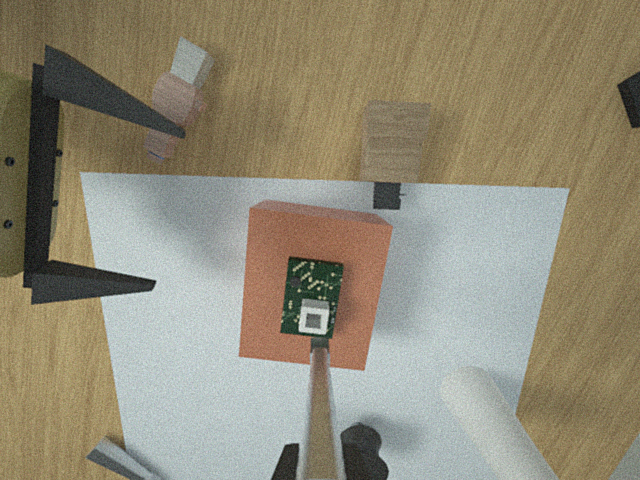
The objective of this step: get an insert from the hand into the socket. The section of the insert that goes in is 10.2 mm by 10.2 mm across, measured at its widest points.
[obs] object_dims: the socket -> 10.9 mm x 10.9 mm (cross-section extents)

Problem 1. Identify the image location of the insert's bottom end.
(319, 345)
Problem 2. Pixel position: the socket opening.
(313, 321)
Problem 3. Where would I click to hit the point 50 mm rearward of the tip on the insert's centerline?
(320, 420)
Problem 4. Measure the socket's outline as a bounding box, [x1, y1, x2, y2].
[304, 312, 322, 329]
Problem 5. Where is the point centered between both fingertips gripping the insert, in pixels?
(320, 448)
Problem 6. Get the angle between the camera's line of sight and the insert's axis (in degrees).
34°
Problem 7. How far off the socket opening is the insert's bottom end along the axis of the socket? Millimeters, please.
30 mm
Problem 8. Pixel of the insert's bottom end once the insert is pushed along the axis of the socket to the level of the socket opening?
(319, 318)
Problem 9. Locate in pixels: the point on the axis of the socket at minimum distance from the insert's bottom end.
(313, 348)
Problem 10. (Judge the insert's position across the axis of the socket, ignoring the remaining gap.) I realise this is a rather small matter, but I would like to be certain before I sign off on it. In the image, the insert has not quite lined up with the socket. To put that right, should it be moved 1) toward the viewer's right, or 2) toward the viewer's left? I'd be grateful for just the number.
2
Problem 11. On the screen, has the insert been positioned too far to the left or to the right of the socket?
It has been positioned too far to the right.
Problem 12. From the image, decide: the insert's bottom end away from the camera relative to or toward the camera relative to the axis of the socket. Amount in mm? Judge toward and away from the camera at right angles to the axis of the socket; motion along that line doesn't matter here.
toward, 2 mm
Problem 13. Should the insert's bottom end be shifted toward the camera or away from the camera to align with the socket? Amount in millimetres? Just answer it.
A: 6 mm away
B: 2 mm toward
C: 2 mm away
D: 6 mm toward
C
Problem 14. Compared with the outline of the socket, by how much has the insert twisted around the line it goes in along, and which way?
Anticlockwise, 8°.
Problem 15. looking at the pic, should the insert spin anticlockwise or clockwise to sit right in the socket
clockwise
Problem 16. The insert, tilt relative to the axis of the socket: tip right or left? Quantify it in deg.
0°
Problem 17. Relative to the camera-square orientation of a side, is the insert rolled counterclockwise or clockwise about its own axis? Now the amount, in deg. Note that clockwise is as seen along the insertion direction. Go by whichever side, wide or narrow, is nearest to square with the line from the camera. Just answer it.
0°
